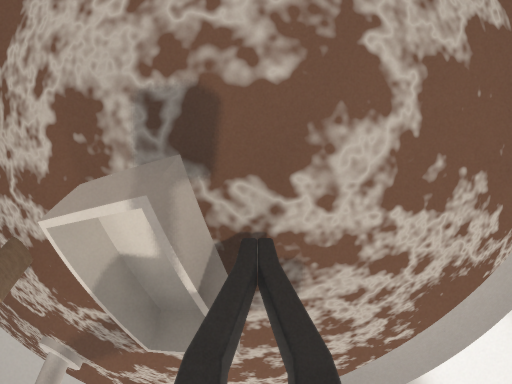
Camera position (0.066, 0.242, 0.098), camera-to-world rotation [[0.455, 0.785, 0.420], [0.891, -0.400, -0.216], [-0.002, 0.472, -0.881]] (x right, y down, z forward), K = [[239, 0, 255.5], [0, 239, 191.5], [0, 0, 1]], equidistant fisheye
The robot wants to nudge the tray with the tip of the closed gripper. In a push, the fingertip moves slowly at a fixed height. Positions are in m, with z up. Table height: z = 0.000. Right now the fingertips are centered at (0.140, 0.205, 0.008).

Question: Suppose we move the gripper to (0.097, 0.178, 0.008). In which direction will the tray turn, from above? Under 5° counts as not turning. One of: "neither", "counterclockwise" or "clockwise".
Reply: counterclockwise

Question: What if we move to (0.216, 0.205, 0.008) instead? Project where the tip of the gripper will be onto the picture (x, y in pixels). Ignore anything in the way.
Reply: (306, 319)

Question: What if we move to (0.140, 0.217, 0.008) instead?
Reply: (279, 243)

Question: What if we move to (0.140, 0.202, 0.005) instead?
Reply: (252, 250)

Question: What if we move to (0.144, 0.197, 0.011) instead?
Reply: (246, 265)

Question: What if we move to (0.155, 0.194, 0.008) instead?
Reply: (251, 275)
